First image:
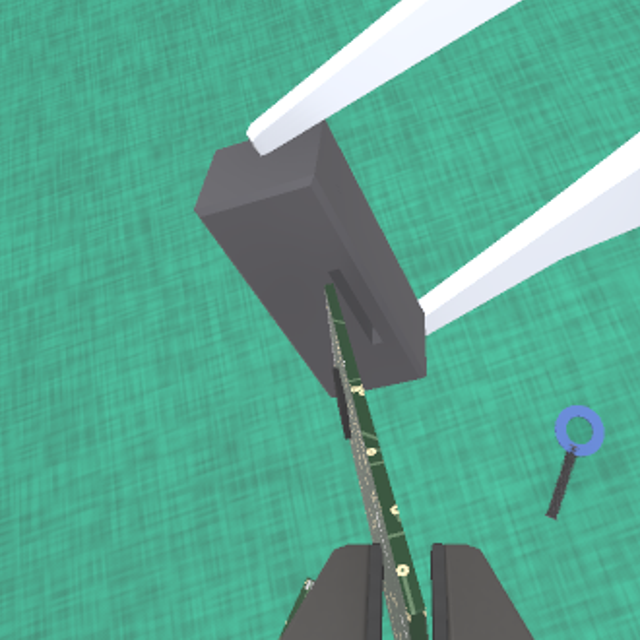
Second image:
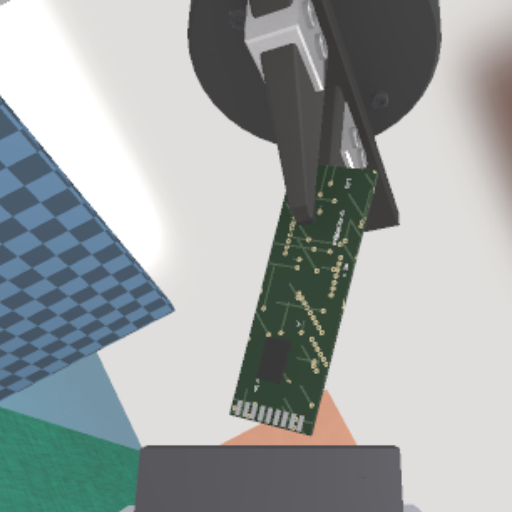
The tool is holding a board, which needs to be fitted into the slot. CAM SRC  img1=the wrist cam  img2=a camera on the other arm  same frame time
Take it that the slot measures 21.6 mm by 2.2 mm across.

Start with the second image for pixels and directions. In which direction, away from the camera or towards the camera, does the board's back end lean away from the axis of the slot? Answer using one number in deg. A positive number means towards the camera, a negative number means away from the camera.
20
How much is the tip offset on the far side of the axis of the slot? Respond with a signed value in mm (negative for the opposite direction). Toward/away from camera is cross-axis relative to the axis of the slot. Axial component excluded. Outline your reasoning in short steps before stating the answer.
The second image: tip at [269, 425], slot at [260, 450]
The first image: tip at [335, 336], slot at [356, 308]
Let g be the gap along the axis, d the offset away from the second image's camera, and s the offset to the right in the second image
s ≈ 2.1 mm
In the second image it looks 6.0 mm out along the axis: 0.96 g - 0.28 d = 6.0
In the first image it looks -3.3 mm across the axis (right is positive): -0.88 d - 0.48 s = -3.3
Solving: g = 7.0 mm, d = 2.6 mm
Final answer: 2.6
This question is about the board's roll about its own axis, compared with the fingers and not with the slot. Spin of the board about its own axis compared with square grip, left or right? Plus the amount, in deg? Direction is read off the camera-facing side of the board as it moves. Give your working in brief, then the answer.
Across its tip, its midline runs from [230, 415] to [310, 436]
Square in the fingers, that would run from [232, 415] to [309, 435]
So it's rolled about 5° right
Final answer: 5 deg right
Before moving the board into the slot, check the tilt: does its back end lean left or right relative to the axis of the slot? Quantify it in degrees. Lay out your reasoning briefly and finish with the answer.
Tip at [269, 425]
50 mm back along its center line: [322, 217]
If it were straight, that would be at [273, 244]
The difference has a component of 45.0 px right
At about 4.06 px/mm, that's 45.0 / 4.06 = 11.1 mm
Its back end leans asin(11.1 / 50) = 13° that way, so its tip points left
Final answer: 13 deg right
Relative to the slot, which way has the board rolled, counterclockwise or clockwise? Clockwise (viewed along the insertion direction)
clockwise
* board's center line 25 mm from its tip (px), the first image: [358, 428]
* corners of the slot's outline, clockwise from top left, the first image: [327, 271], [339, 268], [382, 342], [372, 344]
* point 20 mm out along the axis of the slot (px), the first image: [349, 404]
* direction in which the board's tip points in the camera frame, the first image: [-0.23, -0.29, 0.93]
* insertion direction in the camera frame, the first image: [-0.01, -0.61, 0.79]
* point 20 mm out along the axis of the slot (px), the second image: [262, 369]
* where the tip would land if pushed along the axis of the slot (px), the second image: [269, 454]
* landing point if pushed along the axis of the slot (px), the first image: [338, 305]
